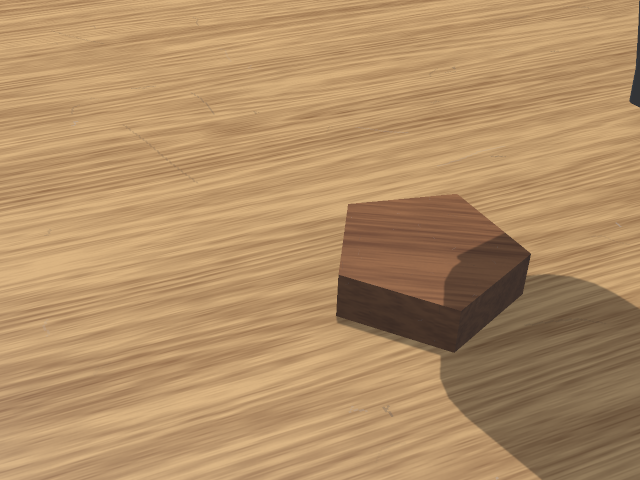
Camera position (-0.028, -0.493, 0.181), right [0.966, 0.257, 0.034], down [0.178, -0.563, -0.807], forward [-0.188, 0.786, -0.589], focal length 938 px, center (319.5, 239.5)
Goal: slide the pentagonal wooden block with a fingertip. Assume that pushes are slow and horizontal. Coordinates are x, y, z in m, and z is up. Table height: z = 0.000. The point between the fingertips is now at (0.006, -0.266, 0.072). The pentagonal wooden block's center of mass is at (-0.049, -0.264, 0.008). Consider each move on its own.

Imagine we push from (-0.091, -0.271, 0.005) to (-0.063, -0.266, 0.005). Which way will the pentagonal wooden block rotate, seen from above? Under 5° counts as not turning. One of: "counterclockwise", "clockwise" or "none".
none

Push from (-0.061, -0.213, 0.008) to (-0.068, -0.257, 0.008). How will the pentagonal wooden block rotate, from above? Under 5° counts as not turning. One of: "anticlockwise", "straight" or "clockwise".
anticlockwise

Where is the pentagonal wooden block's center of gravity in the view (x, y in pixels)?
(424, 265)

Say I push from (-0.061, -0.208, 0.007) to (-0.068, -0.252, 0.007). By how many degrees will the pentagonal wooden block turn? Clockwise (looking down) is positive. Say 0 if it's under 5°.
-25

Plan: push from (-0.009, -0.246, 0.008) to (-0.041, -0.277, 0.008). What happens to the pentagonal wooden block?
It slides, and turns clockwise by about 35° (seen from above).

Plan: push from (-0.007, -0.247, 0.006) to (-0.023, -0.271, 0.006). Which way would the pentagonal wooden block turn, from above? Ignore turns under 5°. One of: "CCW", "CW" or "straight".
CW

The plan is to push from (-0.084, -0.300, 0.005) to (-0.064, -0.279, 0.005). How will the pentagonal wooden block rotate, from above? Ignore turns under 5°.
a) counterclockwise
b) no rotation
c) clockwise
b

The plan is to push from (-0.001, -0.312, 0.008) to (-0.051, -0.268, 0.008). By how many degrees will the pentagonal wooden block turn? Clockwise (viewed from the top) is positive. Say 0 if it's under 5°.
20

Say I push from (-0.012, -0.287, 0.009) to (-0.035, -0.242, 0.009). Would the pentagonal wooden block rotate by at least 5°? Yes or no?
Yes

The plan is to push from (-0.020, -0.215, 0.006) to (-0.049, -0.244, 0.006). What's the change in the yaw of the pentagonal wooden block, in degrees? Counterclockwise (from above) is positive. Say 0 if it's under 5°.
15

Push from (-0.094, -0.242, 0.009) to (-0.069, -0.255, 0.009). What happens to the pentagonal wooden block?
It slides along with almost no turn.

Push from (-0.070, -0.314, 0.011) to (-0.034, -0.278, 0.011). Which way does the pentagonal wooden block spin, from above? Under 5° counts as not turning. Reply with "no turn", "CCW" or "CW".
CCW
